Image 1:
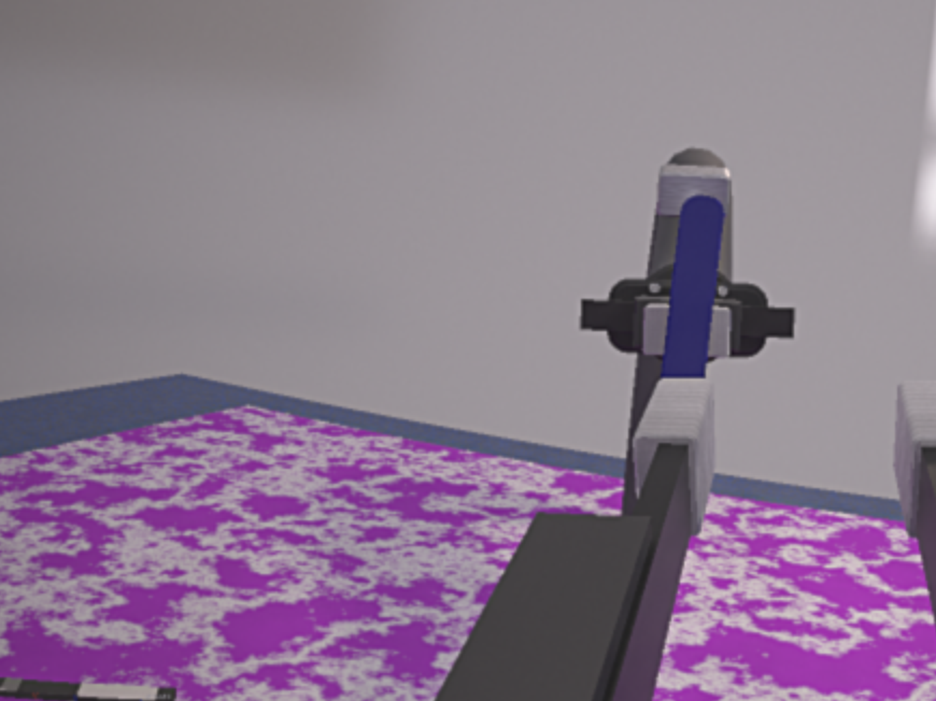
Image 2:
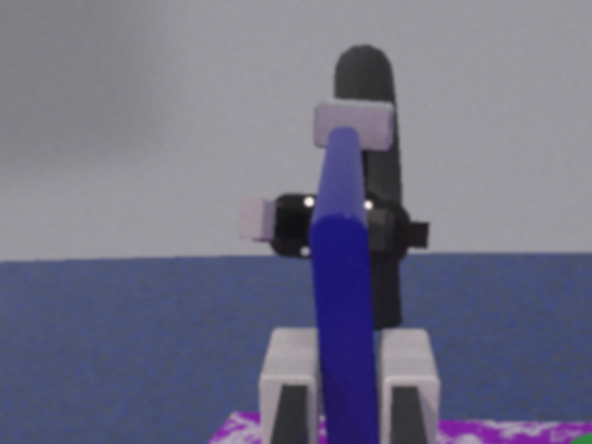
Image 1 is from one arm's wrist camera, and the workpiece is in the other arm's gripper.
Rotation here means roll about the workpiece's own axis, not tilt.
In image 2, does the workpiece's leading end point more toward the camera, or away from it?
away

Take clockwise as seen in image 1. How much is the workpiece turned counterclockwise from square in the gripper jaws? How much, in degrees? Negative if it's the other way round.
-4.2
